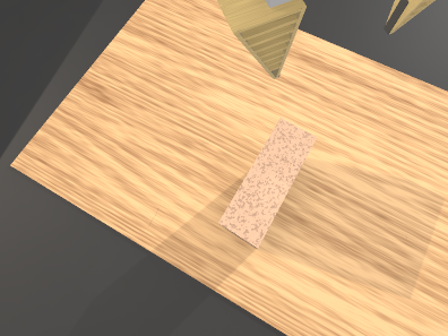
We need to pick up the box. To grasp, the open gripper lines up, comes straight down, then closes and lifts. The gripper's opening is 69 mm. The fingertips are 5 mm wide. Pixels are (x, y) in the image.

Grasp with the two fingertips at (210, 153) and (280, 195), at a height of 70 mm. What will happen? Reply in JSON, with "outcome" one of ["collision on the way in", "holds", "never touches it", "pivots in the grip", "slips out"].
{"outcome": "collision on the way in"}
